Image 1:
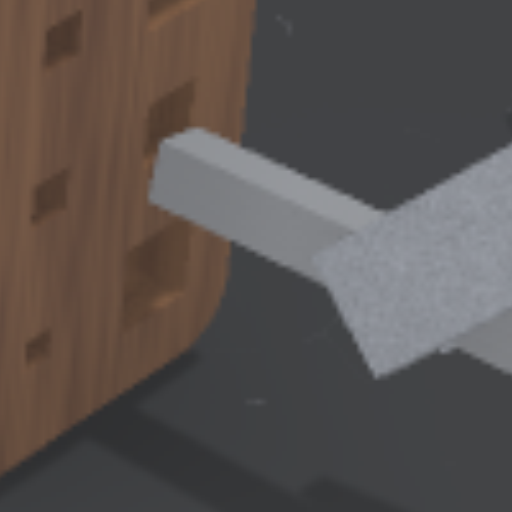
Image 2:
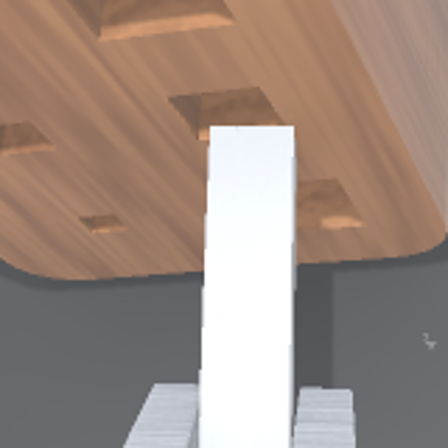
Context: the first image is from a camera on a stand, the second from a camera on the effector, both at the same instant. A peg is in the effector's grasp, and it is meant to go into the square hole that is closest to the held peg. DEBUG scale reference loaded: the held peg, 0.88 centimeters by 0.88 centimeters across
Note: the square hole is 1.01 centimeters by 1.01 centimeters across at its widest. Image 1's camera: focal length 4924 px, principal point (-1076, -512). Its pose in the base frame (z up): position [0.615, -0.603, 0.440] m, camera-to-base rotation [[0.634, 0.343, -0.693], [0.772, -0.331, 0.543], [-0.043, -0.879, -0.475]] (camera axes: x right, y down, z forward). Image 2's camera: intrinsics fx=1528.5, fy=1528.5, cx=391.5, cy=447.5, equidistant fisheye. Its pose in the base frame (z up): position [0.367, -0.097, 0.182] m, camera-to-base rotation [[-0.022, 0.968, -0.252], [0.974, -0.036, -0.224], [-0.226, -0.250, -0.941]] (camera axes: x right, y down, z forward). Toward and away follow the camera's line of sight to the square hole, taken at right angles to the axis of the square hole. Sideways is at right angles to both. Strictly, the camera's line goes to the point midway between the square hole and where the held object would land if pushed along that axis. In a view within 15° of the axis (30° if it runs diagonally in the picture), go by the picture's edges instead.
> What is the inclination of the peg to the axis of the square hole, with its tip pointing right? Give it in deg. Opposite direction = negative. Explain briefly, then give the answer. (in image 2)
Tip at (254, 145)
30 mm back along its center line: (247, 409)
If it were straight, that would be at (239, 412)
The difference has a component of 8.2 px right
At about 9.87 px/mm, that's 8.2 / 9.87 = 0.8 mm
Its back end leans asin(0.8 / 30) = 2° that way, so its tip points left
Answer: -2
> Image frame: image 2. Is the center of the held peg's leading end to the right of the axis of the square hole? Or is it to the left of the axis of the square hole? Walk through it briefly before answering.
Tip at (254, 145), square hole at (227, 114)
Gap along the axis ≈ 0.5 mm
Pushed straight in, it lands at (254, 141)
Its miss has a component of 28.7 px right
Scale that way ≈ 9.41 px/mm
Offset = 28.7 / 9.41 = 3.0 mm
Answer: Right
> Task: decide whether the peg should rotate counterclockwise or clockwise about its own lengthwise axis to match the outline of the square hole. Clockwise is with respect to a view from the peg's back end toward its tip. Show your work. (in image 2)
Across its tip, its midline runs from (213, 146) to (295, 145)
Matched to the square hole, that would run from (215, 151) to (293, 140)
So it's rolled about 14° clockwise
Answer: Counterclockwise
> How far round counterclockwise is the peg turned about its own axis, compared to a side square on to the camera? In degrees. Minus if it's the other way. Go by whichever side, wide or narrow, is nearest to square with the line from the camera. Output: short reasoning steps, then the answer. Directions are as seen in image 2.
Across its tip, its midline runs from (213, 146) to (295, 145)
Square to the camera, that would run from (213, 144) to (295, 146)
So it's rolled about 4° counterclockwise
Answer: +4
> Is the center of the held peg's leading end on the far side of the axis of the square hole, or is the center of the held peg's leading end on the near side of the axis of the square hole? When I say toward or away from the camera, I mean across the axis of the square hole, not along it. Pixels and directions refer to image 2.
Far side
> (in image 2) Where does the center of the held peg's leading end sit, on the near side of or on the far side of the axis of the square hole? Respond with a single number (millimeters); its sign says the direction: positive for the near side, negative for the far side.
-6.2
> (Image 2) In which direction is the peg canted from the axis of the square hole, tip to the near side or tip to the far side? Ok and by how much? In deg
Far side, 3 degrees
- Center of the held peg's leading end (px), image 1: (172, 163)
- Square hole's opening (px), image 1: (170, 122)
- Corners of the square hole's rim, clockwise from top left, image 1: (149, 106), (197, 76), (191, 138), (143, 168)
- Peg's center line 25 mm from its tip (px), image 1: (333, 239)
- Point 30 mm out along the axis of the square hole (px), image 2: (209, 389)
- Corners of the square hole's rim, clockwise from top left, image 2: (165, 97), (258, 87), (287, 131), (198, 139)
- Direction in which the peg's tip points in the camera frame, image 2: [-0.01, -0.96, 0.29]
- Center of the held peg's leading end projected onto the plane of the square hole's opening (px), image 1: (170, 162)
